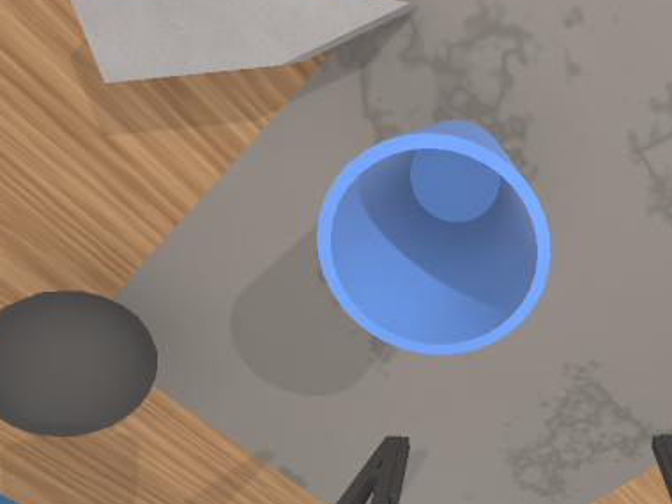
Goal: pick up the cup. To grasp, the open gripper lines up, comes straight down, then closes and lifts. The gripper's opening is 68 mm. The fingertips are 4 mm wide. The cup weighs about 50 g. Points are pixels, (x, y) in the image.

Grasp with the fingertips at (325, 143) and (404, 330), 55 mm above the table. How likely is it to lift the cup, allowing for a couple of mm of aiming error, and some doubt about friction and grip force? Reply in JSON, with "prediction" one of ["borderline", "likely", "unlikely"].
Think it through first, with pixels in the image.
Way in: clear.
The fingers overlap it by 37 mm from their tips.
They meet a corner or a slope.
That's too steep for friction to hold.
Answer: {"prediction": "unlikely"}
